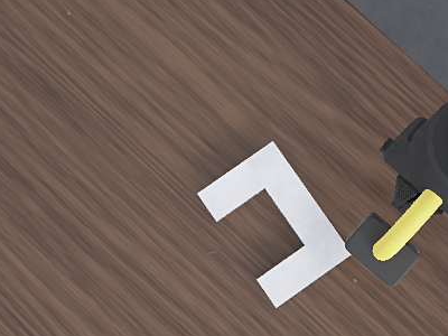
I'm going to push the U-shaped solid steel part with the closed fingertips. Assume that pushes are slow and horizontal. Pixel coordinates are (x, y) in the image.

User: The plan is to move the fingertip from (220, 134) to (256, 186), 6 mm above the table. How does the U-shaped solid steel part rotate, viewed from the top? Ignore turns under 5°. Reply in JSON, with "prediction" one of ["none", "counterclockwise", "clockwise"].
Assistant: {"prediction": "none"}

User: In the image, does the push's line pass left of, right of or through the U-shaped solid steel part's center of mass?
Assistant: Through it

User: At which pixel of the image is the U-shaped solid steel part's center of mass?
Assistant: (280, 219)

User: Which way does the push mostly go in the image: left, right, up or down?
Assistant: down
